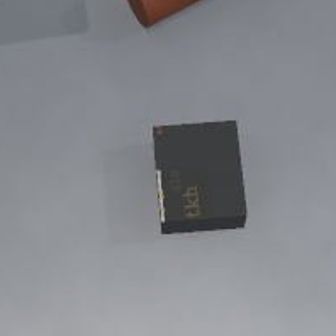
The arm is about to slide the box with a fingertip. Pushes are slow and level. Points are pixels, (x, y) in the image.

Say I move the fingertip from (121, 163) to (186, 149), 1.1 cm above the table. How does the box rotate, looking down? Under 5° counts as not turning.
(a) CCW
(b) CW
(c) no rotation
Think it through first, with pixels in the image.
In the image, it goes mostly right.
The center of mass is at (198, 177).
The push's line passes above the center of mass.
Pushing right, above the center of mass, turns it clockwise.
Answer: b
